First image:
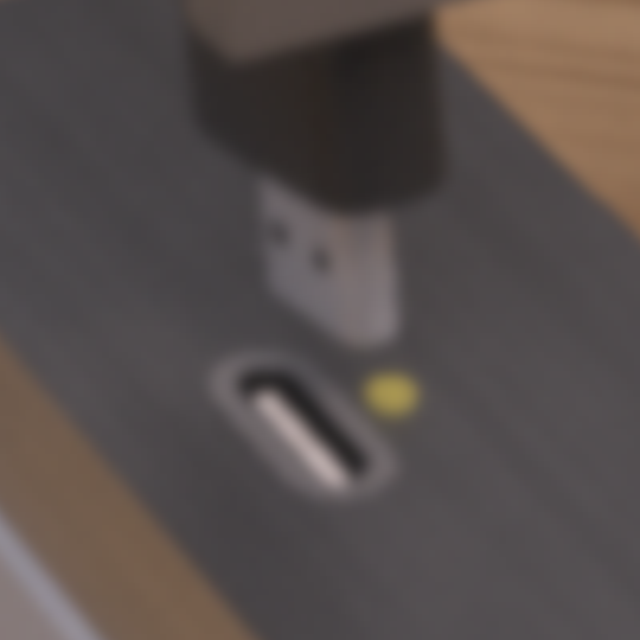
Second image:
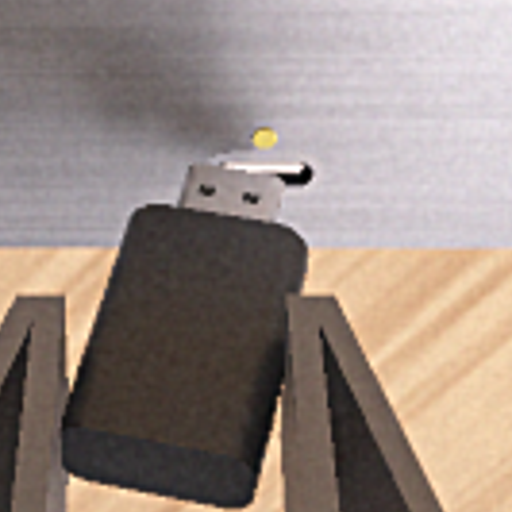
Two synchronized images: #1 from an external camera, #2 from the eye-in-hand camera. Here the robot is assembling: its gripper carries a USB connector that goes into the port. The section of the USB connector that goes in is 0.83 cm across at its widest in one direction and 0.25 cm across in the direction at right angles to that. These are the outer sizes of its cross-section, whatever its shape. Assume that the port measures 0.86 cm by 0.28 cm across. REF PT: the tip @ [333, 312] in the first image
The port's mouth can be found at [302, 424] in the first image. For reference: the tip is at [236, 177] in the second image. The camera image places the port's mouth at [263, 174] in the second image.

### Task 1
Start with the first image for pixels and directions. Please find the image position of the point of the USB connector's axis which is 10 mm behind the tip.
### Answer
[313, 89]
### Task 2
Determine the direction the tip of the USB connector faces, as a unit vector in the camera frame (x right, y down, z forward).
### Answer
[0.07, 0.94, 0.33]
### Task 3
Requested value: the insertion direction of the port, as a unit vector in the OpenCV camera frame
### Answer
[-0.07, 0.86, 0.50]
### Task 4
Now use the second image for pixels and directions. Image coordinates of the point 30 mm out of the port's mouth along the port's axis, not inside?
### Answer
[282, 466]
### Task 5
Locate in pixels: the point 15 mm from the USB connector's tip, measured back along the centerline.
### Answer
[197, 314]
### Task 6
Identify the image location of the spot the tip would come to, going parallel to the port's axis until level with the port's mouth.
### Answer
[235, 150]
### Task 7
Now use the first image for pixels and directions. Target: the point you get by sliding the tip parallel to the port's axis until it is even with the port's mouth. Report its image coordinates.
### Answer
[328, 377]
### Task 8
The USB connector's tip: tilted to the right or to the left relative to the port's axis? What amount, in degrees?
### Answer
8 deg right
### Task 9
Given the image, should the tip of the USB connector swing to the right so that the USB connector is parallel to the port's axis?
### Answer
no
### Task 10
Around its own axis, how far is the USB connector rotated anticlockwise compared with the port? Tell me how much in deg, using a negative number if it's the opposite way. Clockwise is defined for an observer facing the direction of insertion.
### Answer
0
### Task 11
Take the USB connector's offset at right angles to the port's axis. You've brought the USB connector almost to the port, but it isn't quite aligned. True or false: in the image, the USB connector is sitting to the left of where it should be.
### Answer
False
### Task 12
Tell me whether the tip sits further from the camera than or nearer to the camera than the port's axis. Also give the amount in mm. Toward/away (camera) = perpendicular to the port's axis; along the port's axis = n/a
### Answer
3 mm further
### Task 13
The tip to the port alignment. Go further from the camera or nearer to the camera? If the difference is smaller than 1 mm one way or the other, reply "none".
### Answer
nearer
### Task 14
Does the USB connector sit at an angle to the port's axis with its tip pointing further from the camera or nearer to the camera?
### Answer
nearer
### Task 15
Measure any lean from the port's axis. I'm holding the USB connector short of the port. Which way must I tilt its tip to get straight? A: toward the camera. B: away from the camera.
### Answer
B
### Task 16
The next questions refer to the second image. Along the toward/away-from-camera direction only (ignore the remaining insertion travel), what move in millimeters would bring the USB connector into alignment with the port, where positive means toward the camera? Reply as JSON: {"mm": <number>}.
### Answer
{"mm": -3}
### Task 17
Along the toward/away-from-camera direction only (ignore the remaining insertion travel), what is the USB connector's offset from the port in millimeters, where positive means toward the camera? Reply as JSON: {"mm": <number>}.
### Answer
{"mm": 3}
